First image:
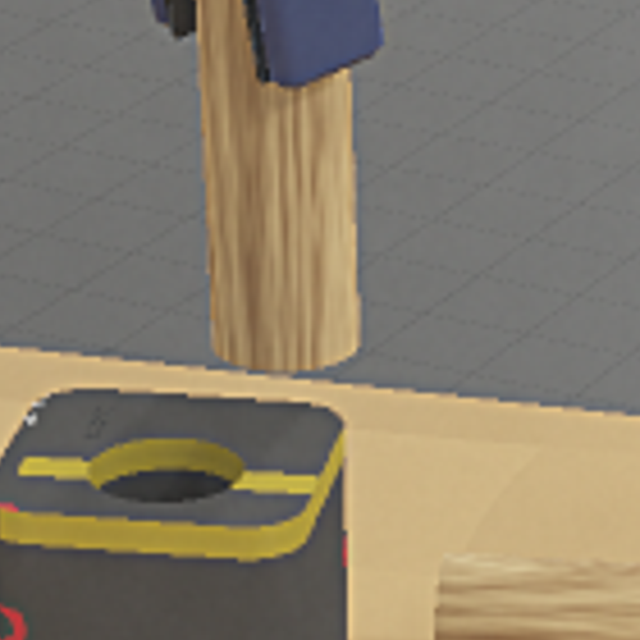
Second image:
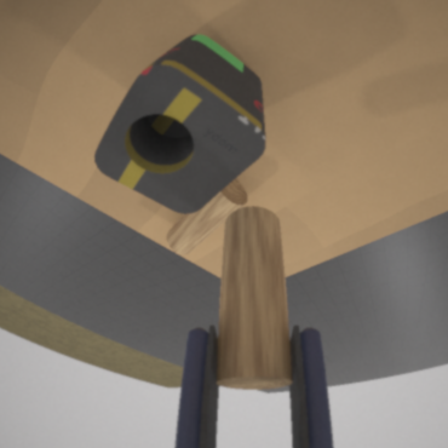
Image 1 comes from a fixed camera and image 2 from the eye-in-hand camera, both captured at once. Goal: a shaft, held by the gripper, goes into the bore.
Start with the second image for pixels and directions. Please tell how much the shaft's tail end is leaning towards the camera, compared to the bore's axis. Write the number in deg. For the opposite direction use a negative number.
1
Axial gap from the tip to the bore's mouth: 0.3 mm
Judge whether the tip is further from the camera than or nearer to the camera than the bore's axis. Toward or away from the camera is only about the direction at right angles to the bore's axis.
Further
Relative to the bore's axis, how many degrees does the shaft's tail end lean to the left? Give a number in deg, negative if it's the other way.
-1
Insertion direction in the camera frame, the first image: [-0.01, 0.84, 0.54]
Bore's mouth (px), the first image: [165, 470]
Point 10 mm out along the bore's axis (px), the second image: [148, 166]
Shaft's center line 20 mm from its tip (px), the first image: [280, 196]
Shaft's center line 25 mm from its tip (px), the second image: [253, 289]
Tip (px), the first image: [286, 343]
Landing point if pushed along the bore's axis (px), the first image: [286, 345]
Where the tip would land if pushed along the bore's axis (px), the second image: [252, 225]
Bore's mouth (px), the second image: [158, 145]
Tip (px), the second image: [252, 226]
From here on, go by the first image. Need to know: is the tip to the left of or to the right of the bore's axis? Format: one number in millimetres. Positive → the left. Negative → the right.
-15.8
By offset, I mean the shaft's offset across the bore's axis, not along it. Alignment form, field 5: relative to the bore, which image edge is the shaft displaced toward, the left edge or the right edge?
Right edge
